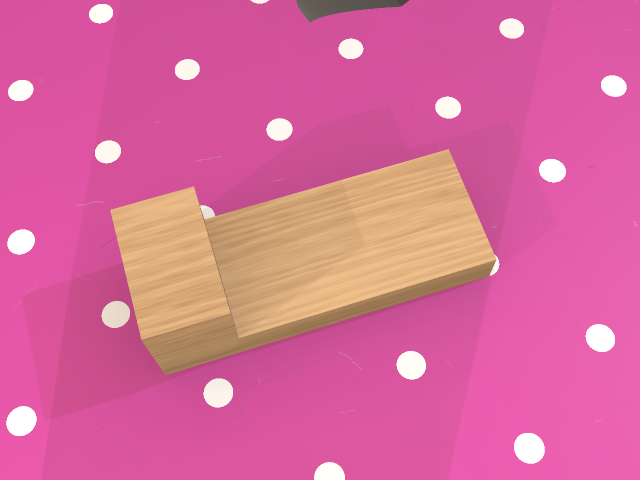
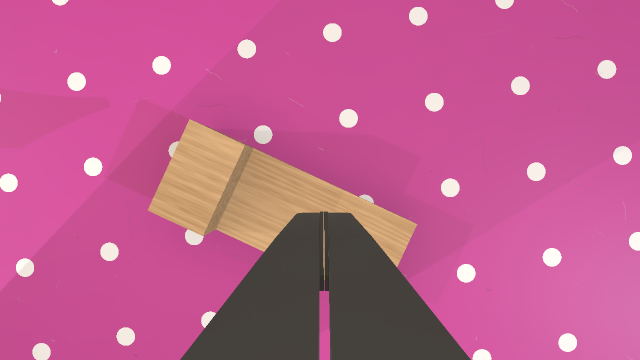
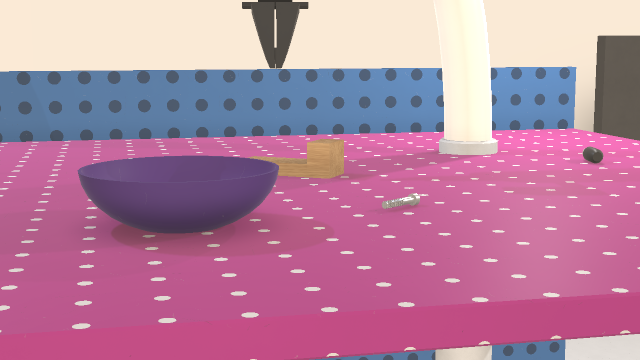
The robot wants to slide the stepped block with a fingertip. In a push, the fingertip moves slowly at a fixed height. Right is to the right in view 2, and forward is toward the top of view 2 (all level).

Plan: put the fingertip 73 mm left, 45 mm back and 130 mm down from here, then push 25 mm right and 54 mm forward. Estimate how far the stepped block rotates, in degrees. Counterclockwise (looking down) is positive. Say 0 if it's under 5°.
-23
